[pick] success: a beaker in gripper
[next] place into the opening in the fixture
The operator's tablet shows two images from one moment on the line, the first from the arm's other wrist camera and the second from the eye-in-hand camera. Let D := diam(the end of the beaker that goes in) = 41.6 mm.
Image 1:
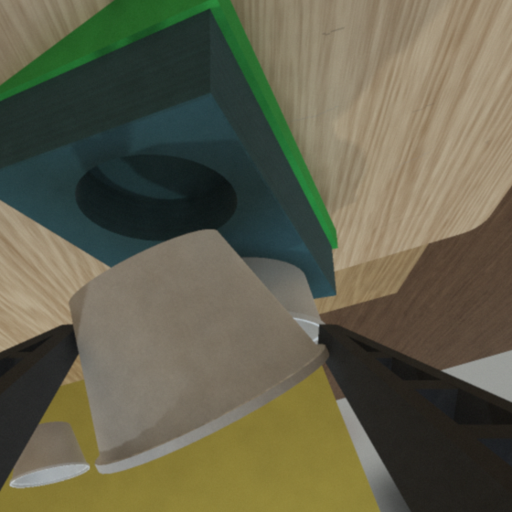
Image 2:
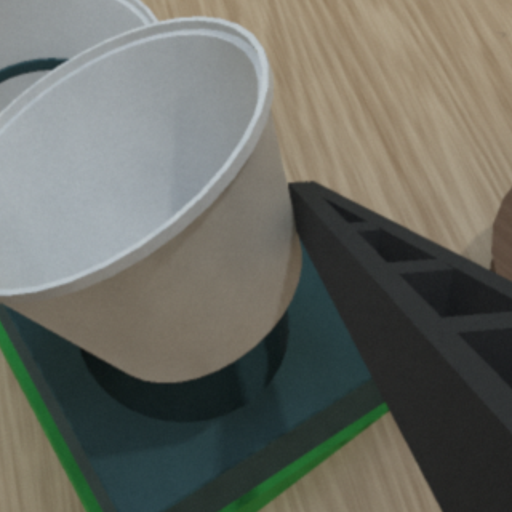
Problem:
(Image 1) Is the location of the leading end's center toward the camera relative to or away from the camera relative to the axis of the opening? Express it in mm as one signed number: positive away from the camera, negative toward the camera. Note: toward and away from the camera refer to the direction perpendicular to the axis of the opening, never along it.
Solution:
-5
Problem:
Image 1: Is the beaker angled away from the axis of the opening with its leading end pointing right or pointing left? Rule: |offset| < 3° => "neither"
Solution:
Left
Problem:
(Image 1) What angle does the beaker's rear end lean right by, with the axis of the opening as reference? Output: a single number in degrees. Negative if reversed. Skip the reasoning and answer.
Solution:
28
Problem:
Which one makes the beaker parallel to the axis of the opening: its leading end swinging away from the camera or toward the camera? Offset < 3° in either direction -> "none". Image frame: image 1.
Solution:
Away
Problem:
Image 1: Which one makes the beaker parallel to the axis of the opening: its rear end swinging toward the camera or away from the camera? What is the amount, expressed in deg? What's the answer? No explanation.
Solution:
Toward, 12°
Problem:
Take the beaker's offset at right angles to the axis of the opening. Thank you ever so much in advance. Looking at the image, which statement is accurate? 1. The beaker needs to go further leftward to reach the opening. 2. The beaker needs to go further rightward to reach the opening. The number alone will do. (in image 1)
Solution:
2
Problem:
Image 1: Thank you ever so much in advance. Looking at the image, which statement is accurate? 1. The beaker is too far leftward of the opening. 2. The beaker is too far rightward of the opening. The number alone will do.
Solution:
1
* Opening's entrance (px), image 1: (157, 204)
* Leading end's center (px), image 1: (145, 270)
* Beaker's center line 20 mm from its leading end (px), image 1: (180, 340)
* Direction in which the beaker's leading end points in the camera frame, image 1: [-0.45, -0.89, 0.06]
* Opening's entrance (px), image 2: (182, 319)
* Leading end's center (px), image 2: (198, 285)
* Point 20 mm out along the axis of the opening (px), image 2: (184, 268)
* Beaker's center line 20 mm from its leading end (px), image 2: (146, 214)
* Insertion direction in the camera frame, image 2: [-0.01, 0.65, 0.76]
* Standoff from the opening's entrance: 22 mm
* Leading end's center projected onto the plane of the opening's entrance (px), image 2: (194, 341)
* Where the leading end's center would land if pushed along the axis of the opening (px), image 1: (148, 194)
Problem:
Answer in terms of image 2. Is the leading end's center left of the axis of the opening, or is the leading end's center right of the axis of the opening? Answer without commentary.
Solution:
Right
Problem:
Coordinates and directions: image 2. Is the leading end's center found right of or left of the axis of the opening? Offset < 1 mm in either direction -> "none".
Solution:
Right
